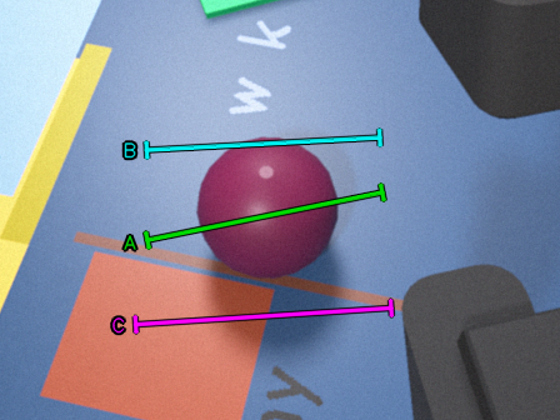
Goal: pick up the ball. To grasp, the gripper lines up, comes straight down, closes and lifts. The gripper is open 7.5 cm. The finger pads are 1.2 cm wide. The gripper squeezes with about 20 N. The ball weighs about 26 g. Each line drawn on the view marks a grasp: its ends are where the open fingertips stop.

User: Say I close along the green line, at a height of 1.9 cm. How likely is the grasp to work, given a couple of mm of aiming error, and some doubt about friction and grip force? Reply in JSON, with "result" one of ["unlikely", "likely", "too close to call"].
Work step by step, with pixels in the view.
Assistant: Open fingertips: (147, 240) and (382, 192)
Way in: clear.
The fingers overlap it by 2.5 cm from their tips.
Width at the pads: 4.3 cm
Once gripped, the pads press on it head-on.
Weight: about 26 g
Center of mass: (267, 207), 0.2 cm horizontally from the middle of where it's gripped
The pads can hold that.
Answer: {"result": "likely"}
